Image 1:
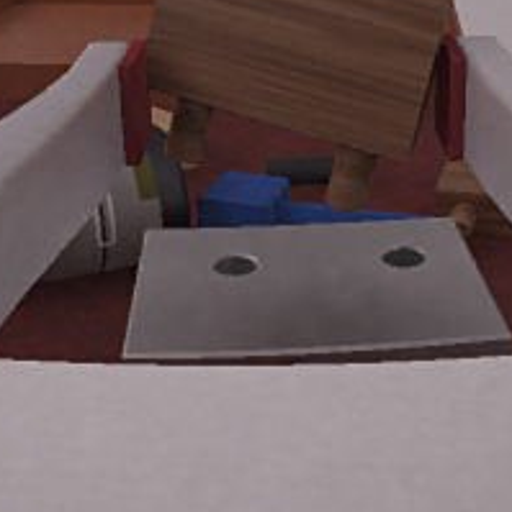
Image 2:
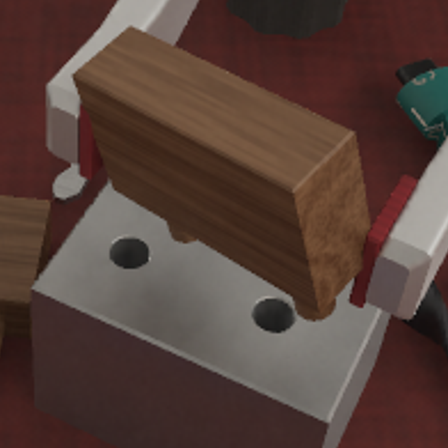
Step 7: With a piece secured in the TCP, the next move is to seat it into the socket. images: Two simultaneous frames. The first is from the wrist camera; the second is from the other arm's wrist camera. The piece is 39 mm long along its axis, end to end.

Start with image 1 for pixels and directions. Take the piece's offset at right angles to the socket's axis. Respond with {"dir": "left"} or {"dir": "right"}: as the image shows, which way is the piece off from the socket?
{"dir": "left"}
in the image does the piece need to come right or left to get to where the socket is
right
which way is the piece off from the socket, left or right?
left
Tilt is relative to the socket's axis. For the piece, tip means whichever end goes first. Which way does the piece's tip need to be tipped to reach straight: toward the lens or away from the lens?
Away from the lens, by 6°.
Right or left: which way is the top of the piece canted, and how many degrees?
Right, 15 degrees
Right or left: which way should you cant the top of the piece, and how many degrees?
Left, 15 degrees
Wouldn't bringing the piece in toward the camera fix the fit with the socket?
Yes
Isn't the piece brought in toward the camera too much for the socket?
No
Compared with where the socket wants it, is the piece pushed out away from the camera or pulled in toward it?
Pushed out
